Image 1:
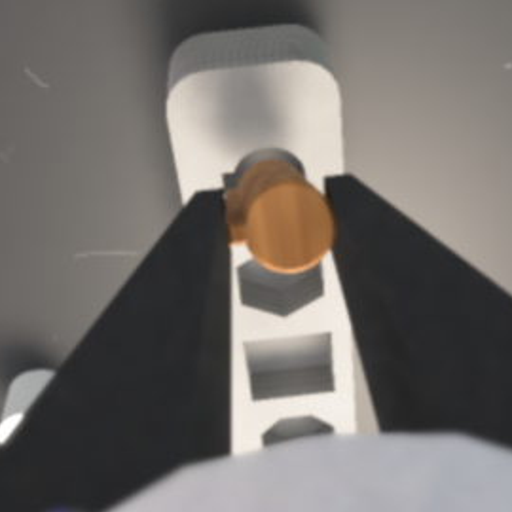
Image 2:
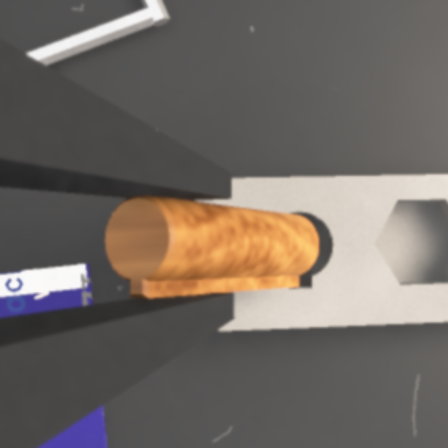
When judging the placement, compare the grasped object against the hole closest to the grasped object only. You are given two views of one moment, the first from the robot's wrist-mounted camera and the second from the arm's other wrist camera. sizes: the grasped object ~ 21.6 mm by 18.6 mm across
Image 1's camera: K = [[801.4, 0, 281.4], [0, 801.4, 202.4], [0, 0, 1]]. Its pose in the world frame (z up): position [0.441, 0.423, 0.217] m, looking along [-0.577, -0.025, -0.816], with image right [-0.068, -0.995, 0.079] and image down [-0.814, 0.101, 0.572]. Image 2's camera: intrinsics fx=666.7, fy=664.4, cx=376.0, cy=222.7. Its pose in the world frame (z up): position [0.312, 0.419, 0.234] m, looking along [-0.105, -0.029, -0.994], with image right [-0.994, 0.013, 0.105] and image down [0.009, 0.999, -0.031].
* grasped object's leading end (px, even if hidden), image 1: (271, 192)
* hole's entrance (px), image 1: (269, 178)
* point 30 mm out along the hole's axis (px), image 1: (277, 242)
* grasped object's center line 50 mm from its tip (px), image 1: (284, 217)
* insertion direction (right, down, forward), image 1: [-0.08, -0.57, 0.82]
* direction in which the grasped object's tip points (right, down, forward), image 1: [-0.07, -0.12, 0.99]
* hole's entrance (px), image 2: (299, 245)
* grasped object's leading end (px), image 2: (292, 245)
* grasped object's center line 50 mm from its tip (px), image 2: (183, 240)
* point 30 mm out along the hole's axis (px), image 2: (298, 245)
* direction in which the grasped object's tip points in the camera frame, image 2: [0.38, 0.05, 0.92]
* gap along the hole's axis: 10.0 mm
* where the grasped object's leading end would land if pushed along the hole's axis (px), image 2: (293, 245)
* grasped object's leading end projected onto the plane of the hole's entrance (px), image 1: (268, 173)
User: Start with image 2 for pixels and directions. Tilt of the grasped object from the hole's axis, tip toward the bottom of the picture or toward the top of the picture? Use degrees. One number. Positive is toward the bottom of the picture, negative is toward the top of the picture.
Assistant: 1
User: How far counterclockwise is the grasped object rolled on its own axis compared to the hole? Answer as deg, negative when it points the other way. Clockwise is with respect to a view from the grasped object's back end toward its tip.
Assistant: 0
